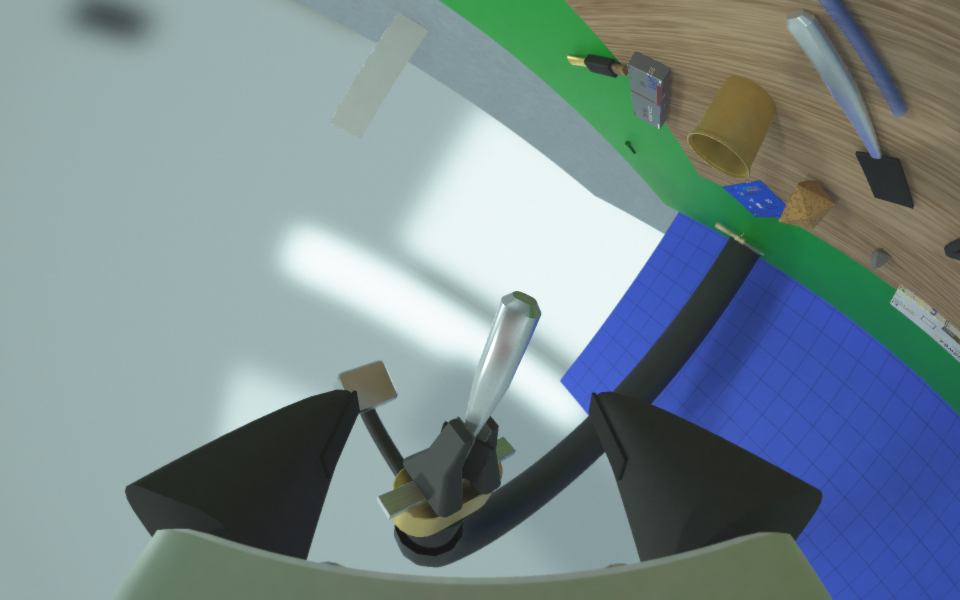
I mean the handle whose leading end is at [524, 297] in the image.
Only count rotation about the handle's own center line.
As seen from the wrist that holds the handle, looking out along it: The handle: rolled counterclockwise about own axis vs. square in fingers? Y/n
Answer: No

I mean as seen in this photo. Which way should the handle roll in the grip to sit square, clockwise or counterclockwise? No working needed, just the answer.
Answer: Clockwise
